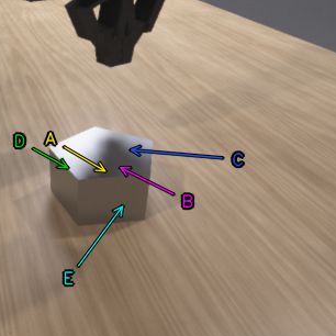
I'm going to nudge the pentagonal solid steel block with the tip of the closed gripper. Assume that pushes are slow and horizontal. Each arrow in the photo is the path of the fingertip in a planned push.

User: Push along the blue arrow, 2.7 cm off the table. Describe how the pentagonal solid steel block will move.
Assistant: It slides, and turns counterclockwise by about 20° (seen from above).
